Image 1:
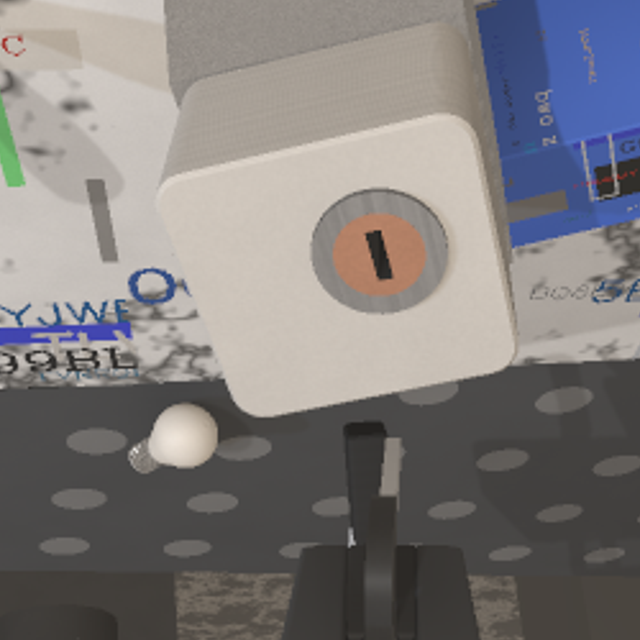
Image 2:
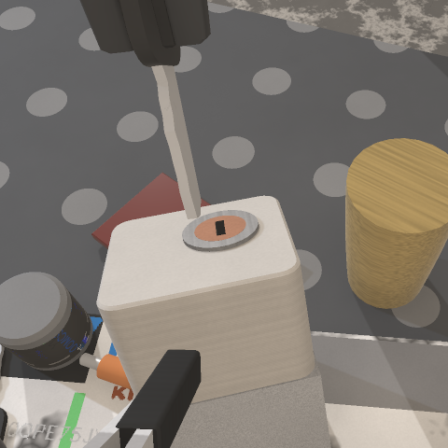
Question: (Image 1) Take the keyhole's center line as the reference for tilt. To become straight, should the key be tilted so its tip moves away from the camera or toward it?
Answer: It should be tilted so its tip moves toward the camera.
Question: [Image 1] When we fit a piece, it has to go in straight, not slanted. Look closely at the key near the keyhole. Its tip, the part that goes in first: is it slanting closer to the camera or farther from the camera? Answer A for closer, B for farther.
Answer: B
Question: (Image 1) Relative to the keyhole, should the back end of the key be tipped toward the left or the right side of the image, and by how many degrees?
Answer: Toward the right side, 2 degrees
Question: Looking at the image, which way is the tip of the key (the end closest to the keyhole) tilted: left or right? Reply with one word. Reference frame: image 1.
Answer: right
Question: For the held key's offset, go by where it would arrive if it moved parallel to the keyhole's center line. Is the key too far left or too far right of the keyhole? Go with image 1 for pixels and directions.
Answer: right
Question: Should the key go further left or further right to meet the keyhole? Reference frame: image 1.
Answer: left
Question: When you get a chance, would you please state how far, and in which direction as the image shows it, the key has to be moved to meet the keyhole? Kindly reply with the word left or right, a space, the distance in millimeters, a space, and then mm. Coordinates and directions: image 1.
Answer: left 2 mm
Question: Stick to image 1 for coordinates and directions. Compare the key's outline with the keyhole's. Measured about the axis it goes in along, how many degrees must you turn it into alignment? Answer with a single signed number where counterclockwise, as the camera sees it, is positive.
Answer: +14 degrees
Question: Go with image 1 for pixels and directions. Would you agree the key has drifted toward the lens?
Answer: No
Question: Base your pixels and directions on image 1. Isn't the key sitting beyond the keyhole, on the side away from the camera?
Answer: Yes
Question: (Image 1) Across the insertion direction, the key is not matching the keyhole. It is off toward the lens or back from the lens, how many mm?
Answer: Back from the lens, 26 mm.
